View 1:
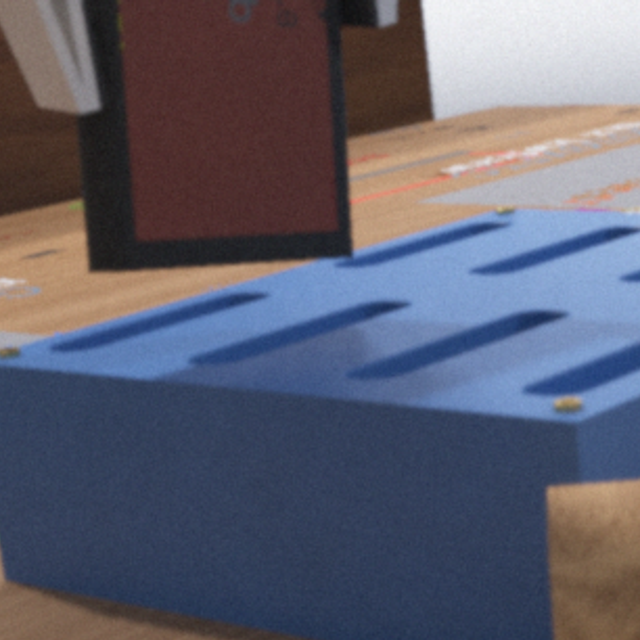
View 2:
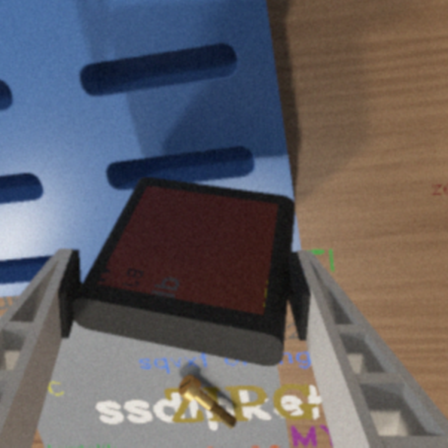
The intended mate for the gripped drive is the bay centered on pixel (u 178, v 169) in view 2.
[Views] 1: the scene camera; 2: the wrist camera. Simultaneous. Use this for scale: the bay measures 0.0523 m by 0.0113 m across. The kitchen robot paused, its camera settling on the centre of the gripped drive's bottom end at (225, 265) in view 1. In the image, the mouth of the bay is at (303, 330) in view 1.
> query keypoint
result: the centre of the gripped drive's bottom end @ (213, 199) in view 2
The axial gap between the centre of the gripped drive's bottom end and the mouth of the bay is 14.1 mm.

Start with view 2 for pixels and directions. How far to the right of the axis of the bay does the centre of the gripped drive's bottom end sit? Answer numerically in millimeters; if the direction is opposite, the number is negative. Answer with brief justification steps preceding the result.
Leading end at (213, 199), bay at (178, 169)
Gap along the axis ≈ 14.1 mm
Pushed straight in, it lands at (216, 176)
Its miss has a component of 38.0 px to the right
Scale that way ≈ 2.88 px/mm
Offset = 38.0 / 2.88 = 13.2 mm
=> 13.2
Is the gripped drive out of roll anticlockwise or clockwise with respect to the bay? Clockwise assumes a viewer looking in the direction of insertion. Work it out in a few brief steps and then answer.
Across its leading end, its midline runs from (137, 188) to (295, 210)
Matched to the bay, that would run from (139, 200) to (294, 197)
So it's rolled about 11° clockwise
=> clockwise
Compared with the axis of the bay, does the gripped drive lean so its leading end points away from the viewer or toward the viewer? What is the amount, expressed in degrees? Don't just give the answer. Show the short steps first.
If it were straight, the gripped drive would be seen about 33° from end-on
It's seen about 39° from end-on
Its tail end leans 39 - 33 = 6° away from the viewer, so its leading end points toward the viewer
=> toward, 6 degrees
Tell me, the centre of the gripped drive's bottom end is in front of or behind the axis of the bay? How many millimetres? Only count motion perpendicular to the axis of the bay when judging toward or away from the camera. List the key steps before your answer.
View 2: leading end at (213, 199), bay at (178, 169)
View 1: leading end at (225, 265), bay at (303, 330)
Let g be the gap along the axis, d the offset away from view 2's camera, and s the offset to the right in view 2
s ≈ 13.2 mm
In view 2 it looks 6.6 mm out along the axis: 0.51 g + 0.86 d - 0.06 s = 6.6
In view 1 it looks 12.8 mm out along the axis: 0.98 g + 0.17 d - 0.08 s = 12.8
Solving: g = 14.1 mm, d = 0.2 mm
=> behind, 0.2 mm
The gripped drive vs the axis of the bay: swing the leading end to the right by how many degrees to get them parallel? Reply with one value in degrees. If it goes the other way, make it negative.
-7
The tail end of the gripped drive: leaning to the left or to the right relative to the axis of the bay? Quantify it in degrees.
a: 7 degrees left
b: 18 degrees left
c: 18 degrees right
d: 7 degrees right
a
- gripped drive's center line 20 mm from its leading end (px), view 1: (217, 147)
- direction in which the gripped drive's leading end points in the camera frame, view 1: [0.04, 0.98, 0.19]
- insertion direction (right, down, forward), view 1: [0.09, 0.94, 0.33]
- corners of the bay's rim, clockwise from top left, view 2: (103, 163), (251, 145), (256, 174), (111, 191)
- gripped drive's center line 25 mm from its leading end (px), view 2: (196, 253)
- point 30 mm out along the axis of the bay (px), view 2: (166, 220)
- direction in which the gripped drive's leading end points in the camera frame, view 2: [0.23, -0.42, 0.88]
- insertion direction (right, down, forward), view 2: [0.11, -0.36, 0.93]
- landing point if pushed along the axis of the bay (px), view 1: (236, 344)
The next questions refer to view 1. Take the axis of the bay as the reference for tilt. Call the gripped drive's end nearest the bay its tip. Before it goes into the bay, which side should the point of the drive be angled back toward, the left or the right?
It should be angled back toward the right.
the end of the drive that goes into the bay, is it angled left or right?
left
